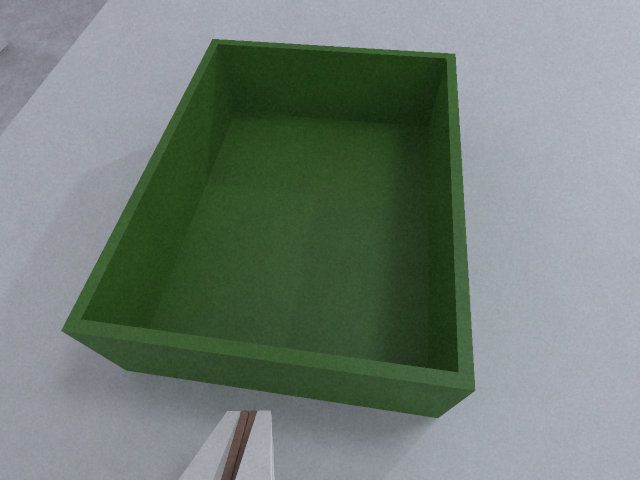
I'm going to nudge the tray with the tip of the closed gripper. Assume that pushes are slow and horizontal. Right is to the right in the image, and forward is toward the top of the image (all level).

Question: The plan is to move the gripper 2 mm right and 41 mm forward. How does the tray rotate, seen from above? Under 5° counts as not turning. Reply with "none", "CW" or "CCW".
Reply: none

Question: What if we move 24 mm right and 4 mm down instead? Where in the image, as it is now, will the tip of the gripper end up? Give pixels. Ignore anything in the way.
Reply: [337, 435]

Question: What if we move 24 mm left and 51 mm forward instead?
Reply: [195, 269]

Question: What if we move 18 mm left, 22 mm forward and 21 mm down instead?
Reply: [216, 373]

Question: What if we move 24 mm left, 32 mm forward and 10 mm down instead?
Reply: [196, 333]

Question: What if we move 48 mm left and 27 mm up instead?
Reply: [10, 418]
